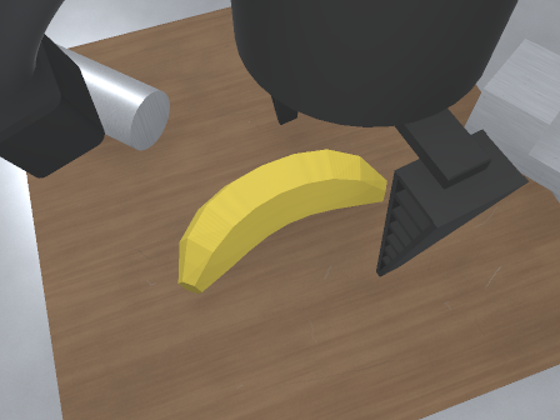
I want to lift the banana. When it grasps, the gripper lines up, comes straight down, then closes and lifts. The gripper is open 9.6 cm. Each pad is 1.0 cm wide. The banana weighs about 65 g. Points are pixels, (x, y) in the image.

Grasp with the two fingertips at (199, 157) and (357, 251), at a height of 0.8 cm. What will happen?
It's held firmly, and lifts cleanly.
